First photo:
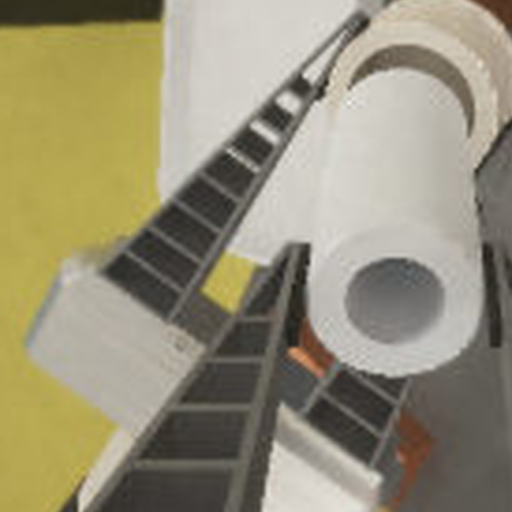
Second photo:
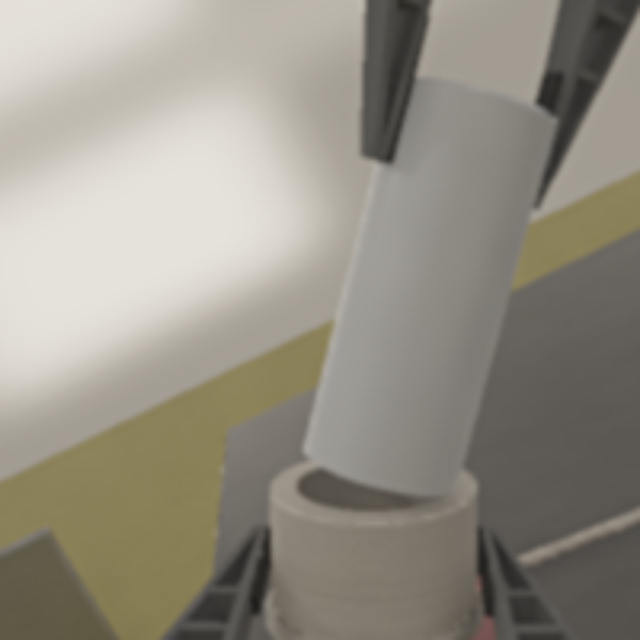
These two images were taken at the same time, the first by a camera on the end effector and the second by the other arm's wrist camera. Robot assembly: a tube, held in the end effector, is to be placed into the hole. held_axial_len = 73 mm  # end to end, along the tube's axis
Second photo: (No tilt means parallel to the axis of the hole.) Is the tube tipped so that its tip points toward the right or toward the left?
Its tip points toward the left.
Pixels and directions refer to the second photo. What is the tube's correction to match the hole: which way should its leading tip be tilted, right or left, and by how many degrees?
Right, 15 degrees
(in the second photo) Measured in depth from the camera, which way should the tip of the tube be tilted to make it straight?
Away from the camera
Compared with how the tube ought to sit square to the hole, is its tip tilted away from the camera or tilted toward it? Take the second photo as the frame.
Toward it
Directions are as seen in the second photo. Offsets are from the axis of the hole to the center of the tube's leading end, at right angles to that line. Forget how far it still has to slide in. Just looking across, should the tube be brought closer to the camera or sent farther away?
farther away
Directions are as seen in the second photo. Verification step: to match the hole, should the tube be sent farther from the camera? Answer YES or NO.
YES
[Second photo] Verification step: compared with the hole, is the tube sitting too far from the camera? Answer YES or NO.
NO
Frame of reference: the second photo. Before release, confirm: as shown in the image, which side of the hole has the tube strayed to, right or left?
Right
